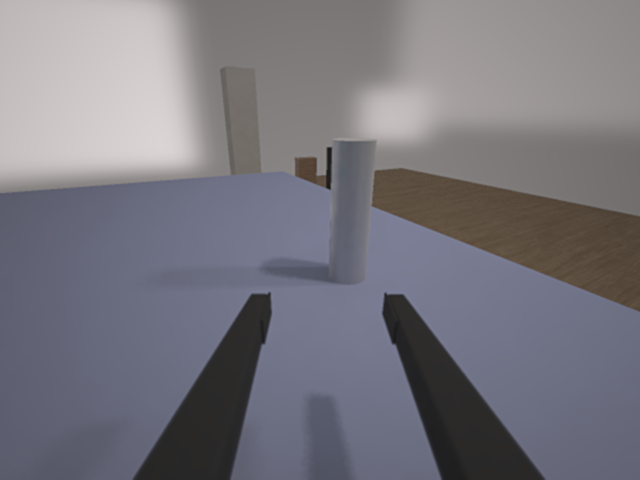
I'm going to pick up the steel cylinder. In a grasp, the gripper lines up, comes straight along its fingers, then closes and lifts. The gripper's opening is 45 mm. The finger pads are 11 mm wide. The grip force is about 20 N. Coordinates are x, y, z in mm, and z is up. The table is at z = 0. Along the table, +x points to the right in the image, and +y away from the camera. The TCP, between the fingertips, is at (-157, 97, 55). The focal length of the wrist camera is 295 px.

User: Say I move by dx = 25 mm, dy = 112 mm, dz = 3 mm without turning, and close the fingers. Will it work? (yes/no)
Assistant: no
